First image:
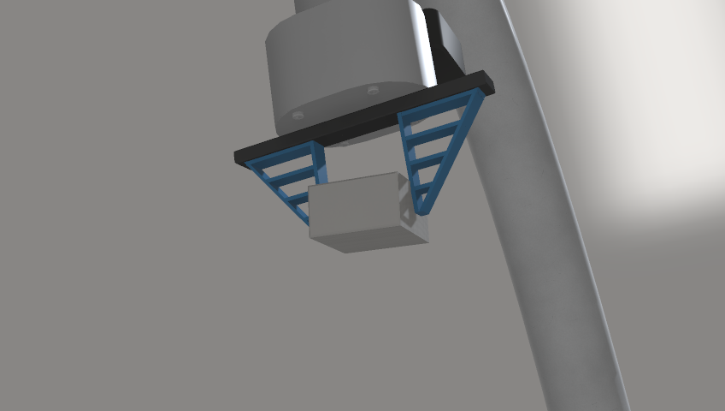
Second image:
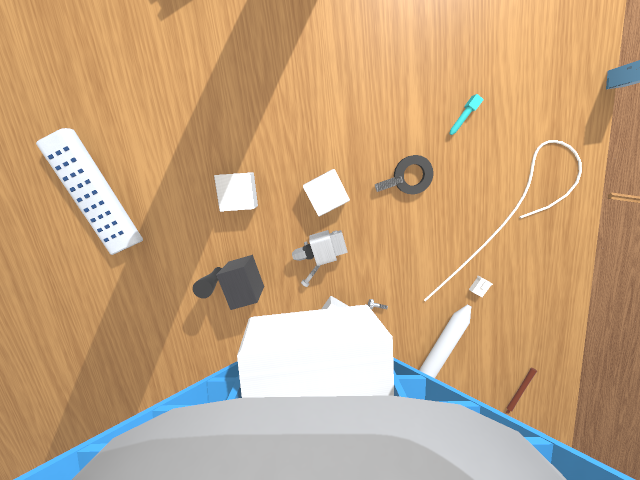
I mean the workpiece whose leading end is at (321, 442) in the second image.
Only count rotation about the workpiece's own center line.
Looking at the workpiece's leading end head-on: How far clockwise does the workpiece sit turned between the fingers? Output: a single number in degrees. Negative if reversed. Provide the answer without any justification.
6

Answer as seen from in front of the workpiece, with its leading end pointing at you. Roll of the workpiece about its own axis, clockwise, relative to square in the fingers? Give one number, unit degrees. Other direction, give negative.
6

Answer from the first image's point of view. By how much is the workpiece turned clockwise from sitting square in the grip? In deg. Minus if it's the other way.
6

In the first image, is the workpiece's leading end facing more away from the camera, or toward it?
toward

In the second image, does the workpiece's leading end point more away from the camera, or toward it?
away
